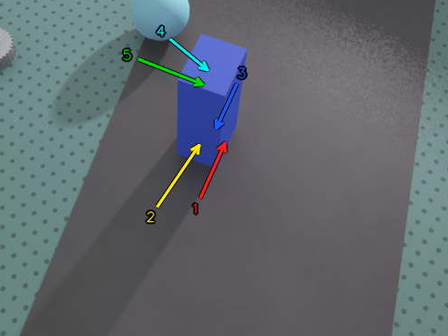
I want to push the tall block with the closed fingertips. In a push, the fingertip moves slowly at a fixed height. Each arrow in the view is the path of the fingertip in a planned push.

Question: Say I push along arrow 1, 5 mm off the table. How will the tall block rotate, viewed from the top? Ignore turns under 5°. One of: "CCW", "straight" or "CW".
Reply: CCW
